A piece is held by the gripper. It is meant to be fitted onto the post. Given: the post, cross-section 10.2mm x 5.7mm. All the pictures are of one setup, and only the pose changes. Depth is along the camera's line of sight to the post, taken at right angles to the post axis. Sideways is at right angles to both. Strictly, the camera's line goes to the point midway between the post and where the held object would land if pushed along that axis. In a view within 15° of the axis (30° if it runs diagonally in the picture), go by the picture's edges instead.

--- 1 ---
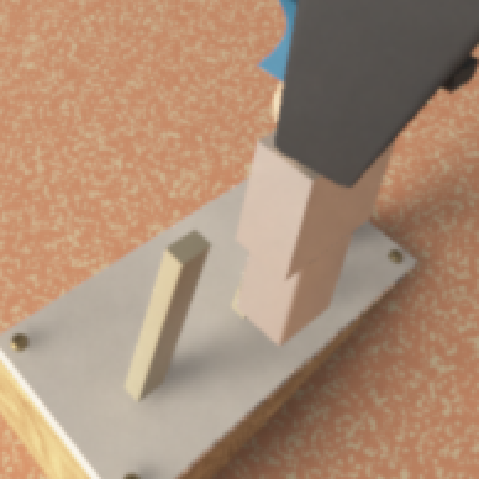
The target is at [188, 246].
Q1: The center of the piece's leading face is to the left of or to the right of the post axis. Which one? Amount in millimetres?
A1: Right, 24.1 mm
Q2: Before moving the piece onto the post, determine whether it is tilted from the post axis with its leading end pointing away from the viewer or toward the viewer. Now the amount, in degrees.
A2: Toward, 2°
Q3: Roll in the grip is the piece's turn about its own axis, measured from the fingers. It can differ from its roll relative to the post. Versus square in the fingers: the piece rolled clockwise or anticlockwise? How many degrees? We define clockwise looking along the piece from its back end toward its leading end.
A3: Clockwise, 20°
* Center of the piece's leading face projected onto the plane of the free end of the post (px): [274, 325]

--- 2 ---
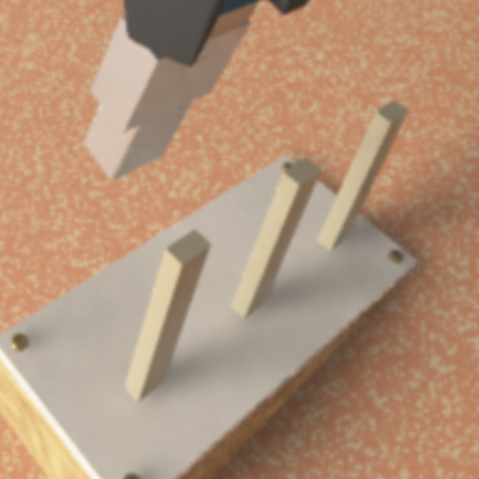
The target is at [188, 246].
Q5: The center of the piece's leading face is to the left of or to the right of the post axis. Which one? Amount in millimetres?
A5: Left, 21.4 mm
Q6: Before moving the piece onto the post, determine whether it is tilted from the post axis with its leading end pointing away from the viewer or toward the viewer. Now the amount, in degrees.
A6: Away, 8°
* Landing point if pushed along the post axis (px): [118, 170]

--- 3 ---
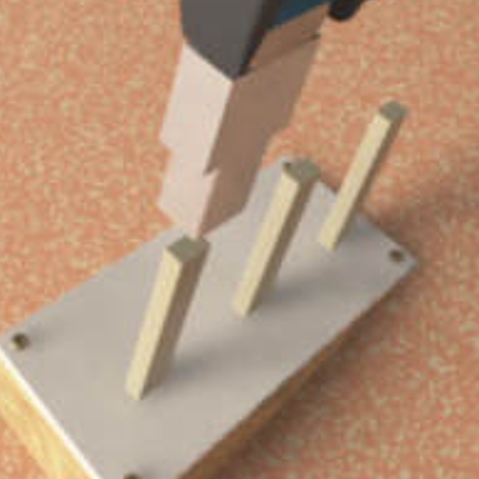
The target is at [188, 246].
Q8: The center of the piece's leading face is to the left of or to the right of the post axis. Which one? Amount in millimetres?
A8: 0.0 mm
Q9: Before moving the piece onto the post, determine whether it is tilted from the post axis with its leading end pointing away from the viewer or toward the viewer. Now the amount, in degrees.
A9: 0°
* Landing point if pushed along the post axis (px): [188, 246]

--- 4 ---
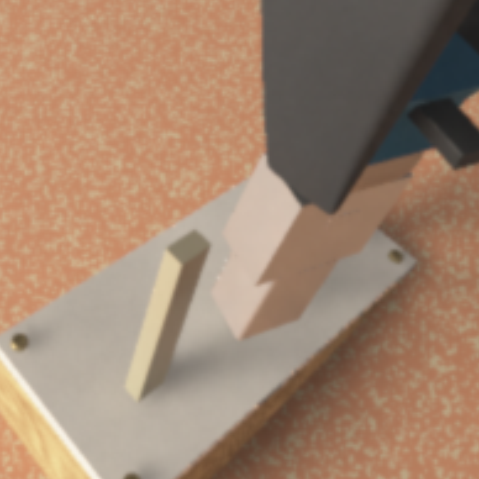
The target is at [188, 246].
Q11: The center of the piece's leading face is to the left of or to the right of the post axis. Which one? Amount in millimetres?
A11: Right, 18.4 mm
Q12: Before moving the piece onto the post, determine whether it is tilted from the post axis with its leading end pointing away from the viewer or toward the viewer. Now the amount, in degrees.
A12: Away, 2°
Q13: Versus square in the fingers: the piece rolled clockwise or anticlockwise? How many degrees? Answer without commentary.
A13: Clockwise, 15°
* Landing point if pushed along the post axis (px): [253, 308]

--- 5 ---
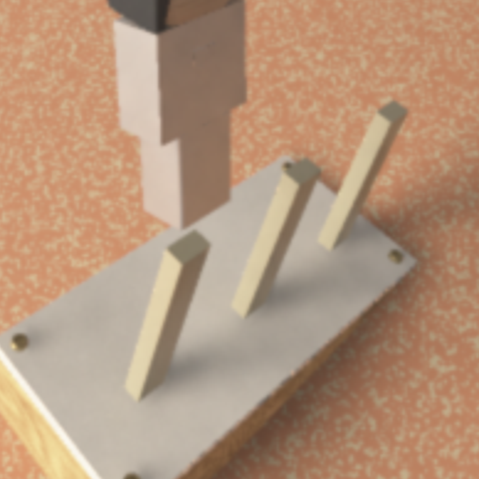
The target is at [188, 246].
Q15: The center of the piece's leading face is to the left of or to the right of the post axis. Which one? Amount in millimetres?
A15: Left, 3.1 mm
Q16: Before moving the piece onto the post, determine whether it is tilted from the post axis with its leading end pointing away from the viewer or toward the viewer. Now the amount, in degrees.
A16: Toward, 11°
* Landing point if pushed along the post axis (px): [179, 233]

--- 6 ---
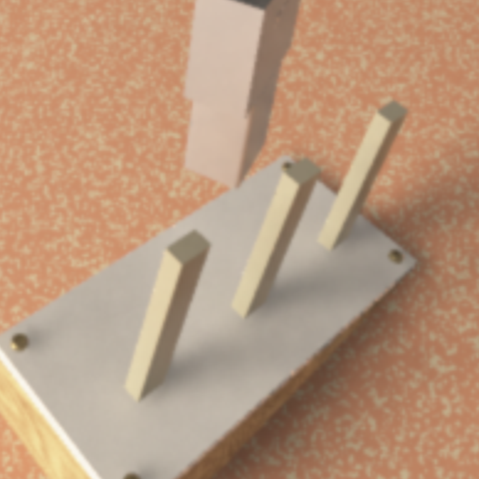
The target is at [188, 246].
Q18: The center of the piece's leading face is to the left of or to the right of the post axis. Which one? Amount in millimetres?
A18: Right, 1.4 mm
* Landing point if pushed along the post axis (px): [197, 239]

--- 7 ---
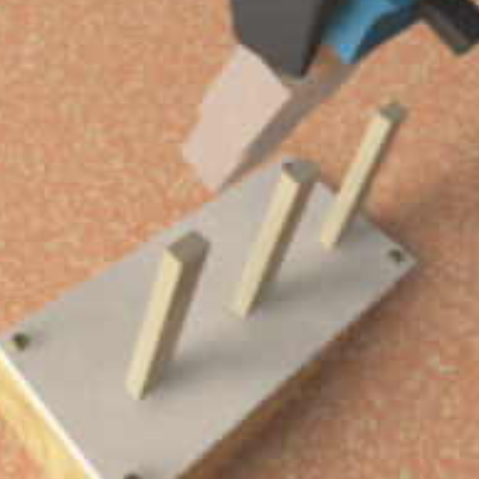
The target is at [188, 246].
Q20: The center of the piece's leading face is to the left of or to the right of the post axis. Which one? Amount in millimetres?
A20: Right, 1.1 mm
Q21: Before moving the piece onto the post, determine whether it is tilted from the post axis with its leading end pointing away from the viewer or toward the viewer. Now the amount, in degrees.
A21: Away, 15°
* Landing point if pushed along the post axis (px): [198, 231]

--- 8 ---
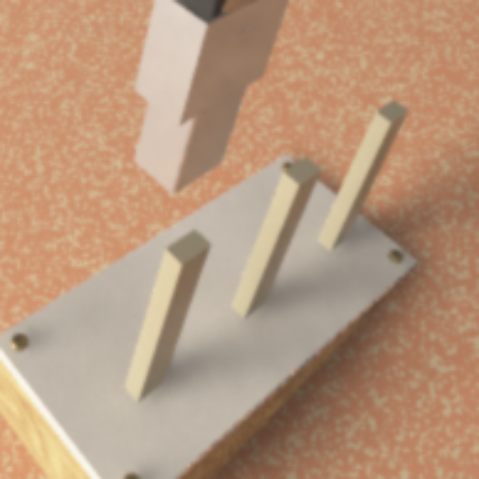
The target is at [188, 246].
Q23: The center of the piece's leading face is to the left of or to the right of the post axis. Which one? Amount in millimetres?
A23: Left, 7.9 mm
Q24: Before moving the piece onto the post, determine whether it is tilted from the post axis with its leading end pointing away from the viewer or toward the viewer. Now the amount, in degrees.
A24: 0°
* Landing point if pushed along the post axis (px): [160, 225]
